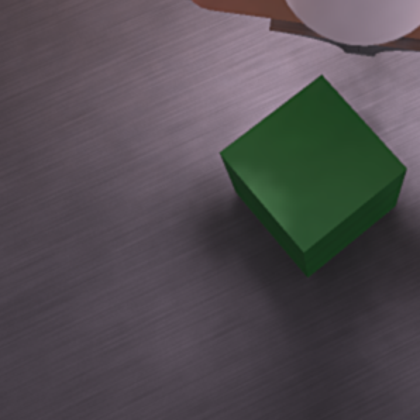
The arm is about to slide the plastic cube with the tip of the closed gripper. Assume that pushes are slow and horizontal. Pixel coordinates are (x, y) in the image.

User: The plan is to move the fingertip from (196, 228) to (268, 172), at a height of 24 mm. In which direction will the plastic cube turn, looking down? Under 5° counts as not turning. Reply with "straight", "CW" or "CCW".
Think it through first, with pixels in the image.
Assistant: In the image, it goes mostly right.
The center of mass is at (314, 181).
The push's line passes above the center of mass.
Pushing right, above the center of mass, turns it clockwise.
Answer: CW
